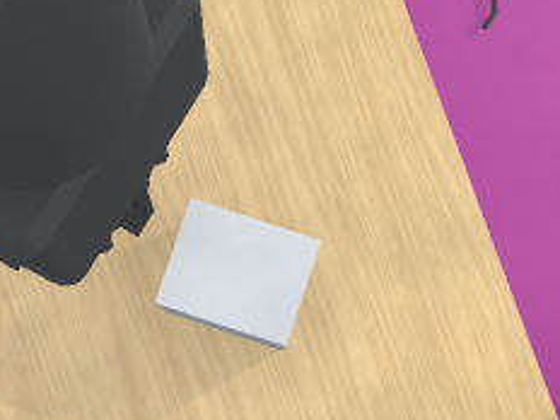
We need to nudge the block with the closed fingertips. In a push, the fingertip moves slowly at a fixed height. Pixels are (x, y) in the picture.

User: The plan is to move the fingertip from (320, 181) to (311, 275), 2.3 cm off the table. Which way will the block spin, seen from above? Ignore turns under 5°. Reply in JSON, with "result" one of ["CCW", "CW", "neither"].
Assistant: {"result": "CW"}
